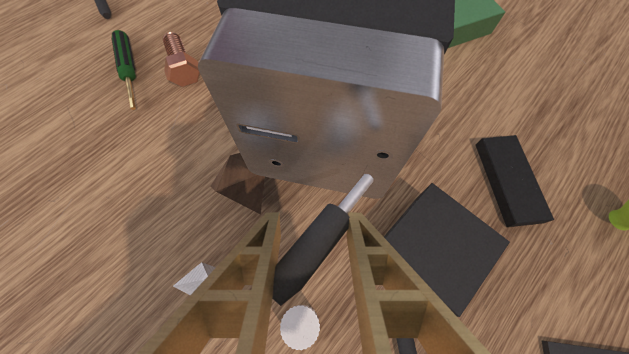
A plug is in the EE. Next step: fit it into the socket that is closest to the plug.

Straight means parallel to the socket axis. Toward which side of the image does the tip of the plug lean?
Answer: Right

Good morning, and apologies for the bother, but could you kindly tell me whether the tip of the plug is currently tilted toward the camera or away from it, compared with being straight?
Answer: Away

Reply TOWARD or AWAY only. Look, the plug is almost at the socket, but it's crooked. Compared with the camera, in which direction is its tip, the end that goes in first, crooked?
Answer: AWAY

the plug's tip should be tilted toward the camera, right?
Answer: yes

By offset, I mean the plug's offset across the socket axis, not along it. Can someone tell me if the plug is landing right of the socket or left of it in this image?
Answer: It's landing left of it.

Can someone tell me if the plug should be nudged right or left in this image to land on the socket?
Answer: It should be nudged right.

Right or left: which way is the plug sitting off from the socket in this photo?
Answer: left

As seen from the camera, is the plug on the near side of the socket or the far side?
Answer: near

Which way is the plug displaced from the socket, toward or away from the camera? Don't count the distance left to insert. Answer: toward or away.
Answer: toward

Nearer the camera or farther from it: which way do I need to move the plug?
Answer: Farther from it.
